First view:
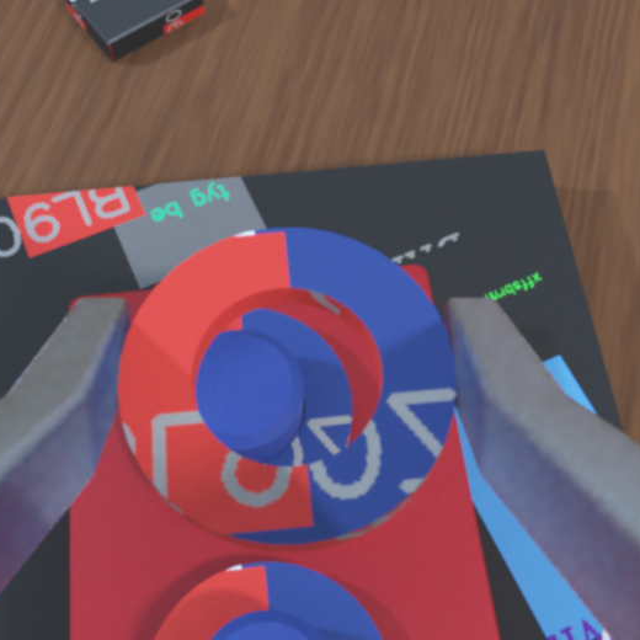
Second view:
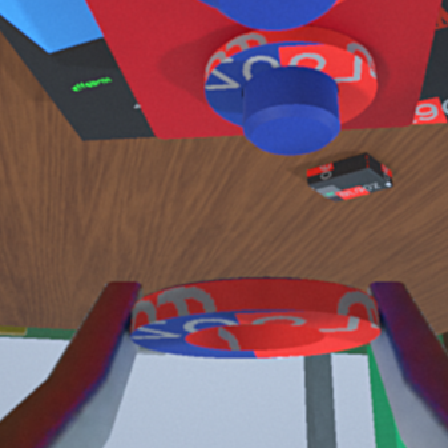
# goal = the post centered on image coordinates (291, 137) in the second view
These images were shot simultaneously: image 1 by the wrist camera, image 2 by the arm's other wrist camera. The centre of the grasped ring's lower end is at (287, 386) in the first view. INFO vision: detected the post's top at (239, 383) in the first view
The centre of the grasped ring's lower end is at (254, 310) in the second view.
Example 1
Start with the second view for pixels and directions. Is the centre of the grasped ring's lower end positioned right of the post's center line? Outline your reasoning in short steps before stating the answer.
Leading end at (254, 310), post at (291, 137)
Gap along the axis ≈ 42.3 mm
Pushed straight on, it lands at (255, 99)
Its miss has a component of 35.8 px left
Scale that way ≈ 4.56 px/mm
Offset = 35.8 / 4.56 = 7.9 mm
So: no
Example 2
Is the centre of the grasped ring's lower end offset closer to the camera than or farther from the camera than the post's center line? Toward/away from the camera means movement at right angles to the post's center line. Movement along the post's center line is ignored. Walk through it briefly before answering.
The second view: leading end at (254, 310), post at (291, 137)
The first view: leading end at (287, 386), post at (239, 383)
Let g be the gap along the axis, d the offset away from the second view's camera, and s the offset to the right in the second view
s ≈ -7.9 mm
In the second view it looks 29.3 mm out along the axis: 0.88 g + 0.47 d + 0.01 s = 29.3
In the first view it looks -1.2 mm out along the axis: 0.36 g + 0.93 d + 0.1 s = -1.2
Solving: g = 42.4 mm, d = -16.8 mm
So: closer
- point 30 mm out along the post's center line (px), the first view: (229, 310)
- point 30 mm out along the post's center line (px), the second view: (296, 266)
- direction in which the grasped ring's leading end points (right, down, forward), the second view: [-0.02, -0.85, 0.53]
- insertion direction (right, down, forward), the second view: [0.00, -0.85, 0.52]
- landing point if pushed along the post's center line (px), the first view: (287, 476)
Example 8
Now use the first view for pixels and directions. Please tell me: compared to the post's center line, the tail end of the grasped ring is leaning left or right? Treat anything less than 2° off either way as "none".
none
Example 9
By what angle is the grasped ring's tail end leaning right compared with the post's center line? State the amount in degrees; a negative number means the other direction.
-1
